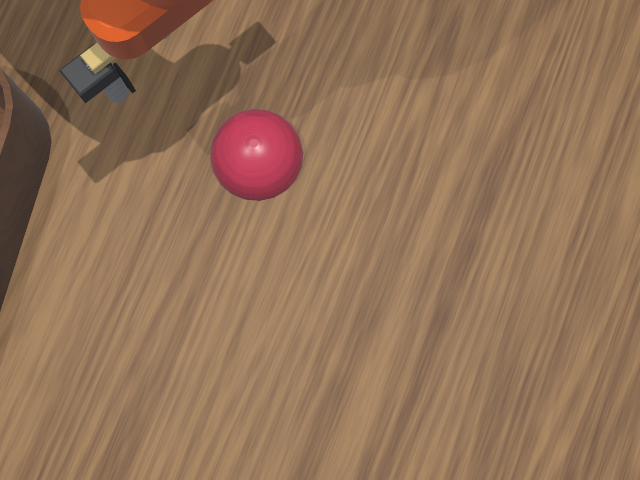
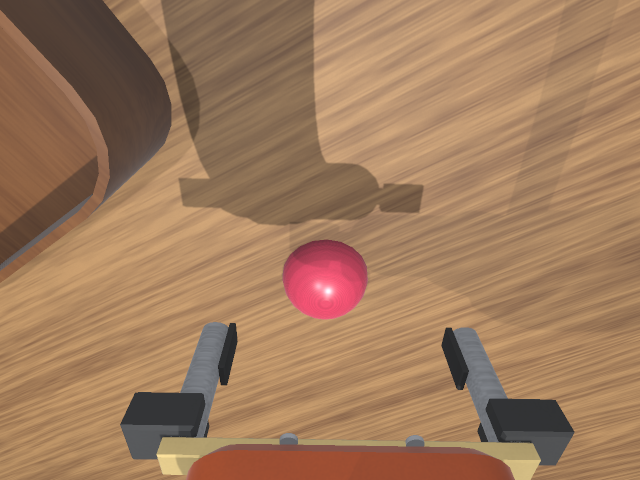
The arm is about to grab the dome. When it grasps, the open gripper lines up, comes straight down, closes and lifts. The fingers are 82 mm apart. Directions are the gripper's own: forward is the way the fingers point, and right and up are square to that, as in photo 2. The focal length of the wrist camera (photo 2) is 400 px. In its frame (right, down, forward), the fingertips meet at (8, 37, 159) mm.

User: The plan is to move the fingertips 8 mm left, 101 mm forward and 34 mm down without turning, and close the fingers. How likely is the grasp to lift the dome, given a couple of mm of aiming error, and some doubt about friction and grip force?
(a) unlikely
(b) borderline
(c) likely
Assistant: b

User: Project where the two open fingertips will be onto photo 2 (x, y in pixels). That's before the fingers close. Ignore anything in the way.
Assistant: (255, 260) and (380, 263)

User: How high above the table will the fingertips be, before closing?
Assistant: 2 mm

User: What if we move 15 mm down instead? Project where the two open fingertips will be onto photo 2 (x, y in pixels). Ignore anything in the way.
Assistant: (239, 357) and (436, 361)

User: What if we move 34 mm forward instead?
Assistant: (249, 280) and (424, 284)

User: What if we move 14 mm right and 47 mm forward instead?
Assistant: (282, 264) and (446, 268)

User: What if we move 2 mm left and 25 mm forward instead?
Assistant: (241, 292) and (423, 296)
